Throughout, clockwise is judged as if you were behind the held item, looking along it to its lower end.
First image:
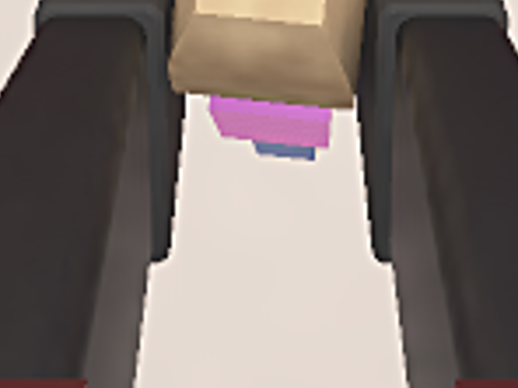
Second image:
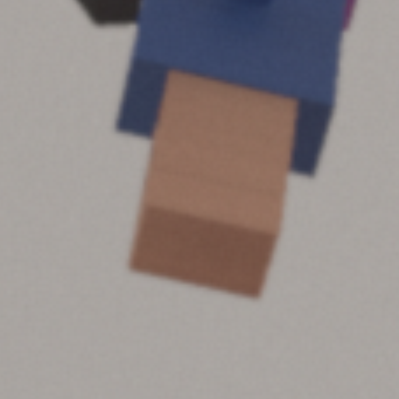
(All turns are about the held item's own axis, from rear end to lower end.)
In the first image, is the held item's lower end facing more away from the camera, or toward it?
away
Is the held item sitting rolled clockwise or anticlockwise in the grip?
clockwise
